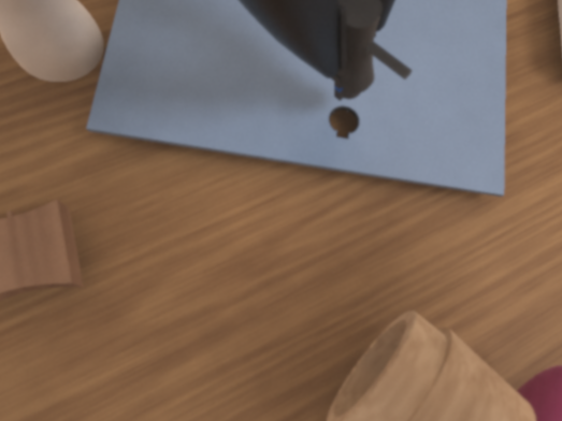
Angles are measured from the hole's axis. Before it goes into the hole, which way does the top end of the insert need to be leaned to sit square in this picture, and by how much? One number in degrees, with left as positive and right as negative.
-9°
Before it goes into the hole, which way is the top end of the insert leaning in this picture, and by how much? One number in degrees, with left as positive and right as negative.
9°
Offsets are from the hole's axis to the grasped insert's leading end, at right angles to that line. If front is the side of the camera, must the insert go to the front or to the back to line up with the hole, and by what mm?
To the front, 4.0 mm.
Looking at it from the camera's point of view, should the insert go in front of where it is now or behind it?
front
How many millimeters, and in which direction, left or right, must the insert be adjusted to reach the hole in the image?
1.4 mm, right
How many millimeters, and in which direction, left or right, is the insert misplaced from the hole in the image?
1.4 mm, left
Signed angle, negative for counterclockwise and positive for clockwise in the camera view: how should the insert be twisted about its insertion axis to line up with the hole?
-36°
